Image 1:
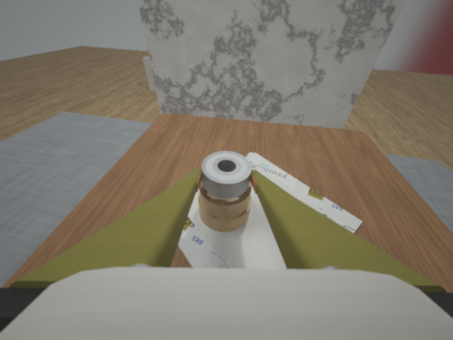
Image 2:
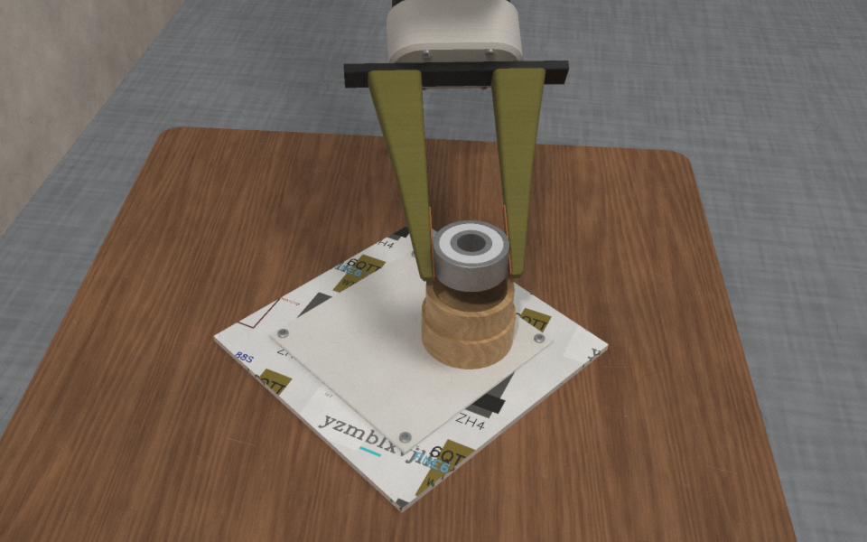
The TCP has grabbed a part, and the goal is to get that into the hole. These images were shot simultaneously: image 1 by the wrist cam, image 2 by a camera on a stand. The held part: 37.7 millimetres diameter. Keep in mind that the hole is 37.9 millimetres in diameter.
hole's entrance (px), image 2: x=470, y=286
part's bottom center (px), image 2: x=470, y=267

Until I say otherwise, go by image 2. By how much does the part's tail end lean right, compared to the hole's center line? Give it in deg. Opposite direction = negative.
-1
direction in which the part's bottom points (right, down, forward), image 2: [0.00, 0.77, 0.64]
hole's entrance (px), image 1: x=225, y=184
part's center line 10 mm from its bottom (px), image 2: x=470, y=251
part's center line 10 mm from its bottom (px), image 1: x=226, y=171
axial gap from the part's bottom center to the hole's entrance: 9.1 mm
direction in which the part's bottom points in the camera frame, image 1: [-0.05, 0.74, 0.67]
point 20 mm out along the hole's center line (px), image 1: x=226, y=166

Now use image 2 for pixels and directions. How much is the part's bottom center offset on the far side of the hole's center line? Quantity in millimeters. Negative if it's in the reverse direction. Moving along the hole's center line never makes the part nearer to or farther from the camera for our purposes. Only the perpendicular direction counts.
4.2

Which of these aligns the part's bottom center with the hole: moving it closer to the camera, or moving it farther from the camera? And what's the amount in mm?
4.2 mm closer
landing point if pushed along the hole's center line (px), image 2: x=469, y=280
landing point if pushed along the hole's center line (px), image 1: x=225, y=188
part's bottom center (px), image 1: x=225, y=180
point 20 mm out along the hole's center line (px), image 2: x=472, y=256

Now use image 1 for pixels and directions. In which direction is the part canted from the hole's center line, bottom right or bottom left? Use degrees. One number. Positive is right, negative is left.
-1
